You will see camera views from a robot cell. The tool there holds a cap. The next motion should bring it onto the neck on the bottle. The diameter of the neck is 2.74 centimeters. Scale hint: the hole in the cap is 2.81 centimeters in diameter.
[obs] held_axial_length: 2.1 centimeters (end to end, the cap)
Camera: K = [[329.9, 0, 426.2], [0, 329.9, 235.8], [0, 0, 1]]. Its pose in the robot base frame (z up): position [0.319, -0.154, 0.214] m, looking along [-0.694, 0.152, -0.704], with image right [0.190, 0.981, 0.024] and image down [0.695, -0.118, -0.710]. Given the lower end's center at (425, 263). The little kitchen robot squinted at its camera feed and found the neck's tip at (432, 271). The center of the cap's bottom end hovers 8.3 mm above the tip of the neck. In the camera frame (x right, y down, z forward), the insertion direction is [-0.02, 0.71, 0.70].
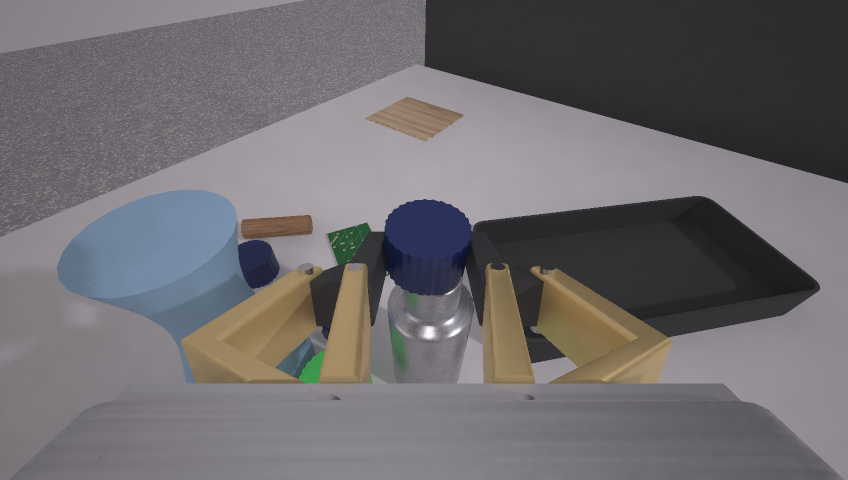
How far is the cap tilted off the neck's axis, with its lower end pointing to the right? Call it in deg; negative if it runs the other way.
-2
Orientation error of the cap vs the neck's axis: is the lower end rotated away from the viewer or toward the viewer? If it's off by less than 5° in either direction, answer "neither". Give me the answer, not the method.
neither
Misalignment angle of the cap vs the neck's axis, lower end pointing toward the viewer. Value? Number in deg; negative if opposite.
0
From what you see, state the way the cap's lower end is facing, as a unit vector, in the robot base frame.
[-0.01, -0.03, -1.00]
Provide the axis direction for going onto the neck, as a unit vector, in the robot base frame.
[0.00, 0.00, -1.00]
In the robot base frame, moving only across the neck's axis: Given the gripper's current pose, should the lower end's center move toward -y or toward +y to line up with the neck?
+y
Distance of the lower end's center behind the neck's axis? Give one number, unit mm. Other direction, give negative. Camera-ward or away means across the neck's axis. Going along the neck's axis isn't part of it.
-2.6
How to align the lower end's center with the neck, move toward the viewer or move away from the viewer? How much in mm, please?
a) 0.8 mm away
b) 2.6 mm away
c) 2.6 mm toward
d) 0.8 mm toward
b
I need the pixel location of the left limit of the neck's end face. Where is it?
(403, 269)
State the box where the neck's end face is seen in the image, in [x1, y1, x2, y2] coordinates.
[403, 249, 461, 295]
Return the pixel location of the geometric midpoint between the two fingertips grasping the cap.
(426, 249)
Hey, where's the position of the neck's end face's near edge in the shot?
(431, 295)
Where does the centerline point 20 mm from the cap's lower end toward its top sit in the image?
(428, 228)
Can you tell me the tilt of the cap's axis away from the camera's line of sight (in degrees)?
41°
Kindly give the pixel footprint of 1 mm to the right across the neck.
2.2
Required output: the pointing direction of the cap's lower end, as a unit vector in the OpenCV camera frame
[-0.05, 0.71, 0.70]
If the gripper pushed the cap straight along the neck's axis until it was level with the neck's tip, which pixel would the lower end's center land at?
(425, 275)
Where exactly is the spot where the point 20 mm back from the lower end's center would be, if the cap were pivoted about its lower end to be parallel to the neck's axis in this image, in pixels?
(426, 228)
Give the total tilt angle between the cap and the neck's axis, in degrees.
2°
